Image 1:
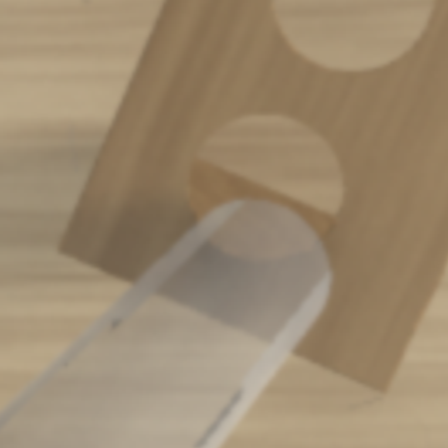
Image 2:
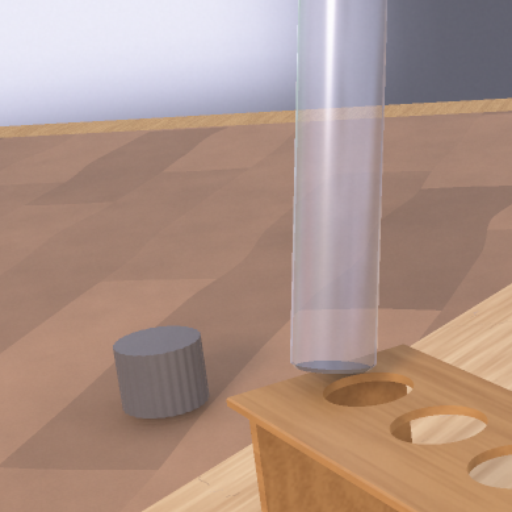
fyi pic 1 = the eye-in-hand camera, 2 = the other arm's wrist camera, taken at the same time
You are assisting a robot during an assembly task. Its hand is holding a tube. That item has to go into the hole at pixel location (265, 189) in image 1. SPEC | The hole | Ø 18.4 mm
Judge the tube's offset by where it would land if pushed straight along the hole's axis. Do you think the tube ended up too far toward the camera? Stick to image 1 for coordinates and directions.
No

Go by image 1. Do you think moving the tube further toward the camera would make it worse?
No

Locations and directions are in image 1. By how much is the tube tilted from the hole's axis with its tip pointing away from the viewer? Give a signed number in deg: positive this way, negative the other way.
-1

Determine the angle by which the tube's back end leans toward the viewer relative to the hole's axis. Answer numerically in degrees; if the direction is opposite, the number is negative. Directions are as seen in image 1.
-1

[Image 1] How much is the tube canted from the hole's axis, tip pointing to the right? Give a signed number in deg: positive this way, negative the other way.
+13

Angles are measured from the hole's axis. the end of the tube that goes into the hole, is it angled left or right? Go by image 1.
right

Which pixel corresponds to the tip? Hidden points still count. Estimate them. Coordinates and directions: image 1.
(258, 268)

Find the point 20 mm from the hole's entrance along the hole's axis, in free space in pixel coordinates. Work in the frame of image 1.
(261, 236)

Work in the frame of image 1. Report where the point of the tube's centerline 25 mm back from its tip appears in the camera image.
(200, 333)

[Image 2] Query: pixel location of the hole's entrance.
(368, 389)

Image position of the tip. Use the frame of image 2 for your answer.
(333, 367)

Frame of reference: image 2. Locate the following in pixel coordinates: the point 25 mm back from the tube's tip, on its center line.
(336, 244)

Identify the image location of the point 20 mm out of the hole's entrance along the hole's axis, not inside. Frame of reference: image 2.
(357, 293)

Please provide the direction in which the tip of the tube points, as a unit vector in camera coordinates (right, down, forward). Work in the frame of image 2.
[-0.03, 0.99, 0.12]

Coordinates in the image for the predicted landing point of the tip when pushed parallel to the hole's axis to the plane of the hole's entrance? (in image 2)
(334, 382)

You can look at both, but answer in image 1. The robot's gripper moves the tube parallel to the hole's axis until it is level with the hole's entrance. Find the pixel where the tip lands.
(259, 260)

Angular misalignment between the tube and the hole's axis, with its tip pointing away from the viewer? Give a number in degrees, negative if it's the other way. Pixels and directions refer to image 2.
-10

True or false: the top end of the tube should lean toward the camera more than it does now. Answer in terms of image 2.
True

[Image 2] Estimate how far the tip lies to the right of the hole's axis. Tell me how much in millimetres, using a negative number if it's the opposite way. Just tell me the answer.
-6.5
